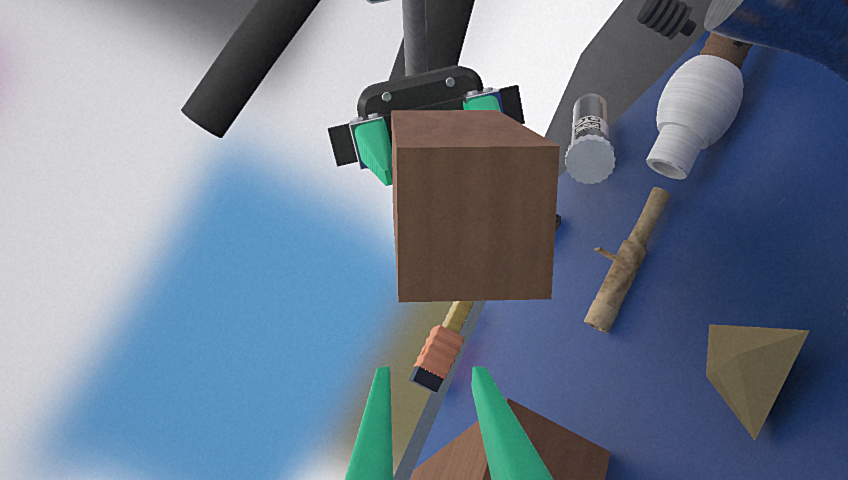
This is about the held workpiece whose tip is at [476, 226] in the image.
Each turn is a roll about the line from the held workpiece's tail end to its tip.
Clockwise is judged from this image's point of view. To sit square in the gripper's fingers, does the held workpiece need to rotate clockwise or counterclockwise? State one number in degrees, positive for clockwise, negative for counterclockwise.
-12
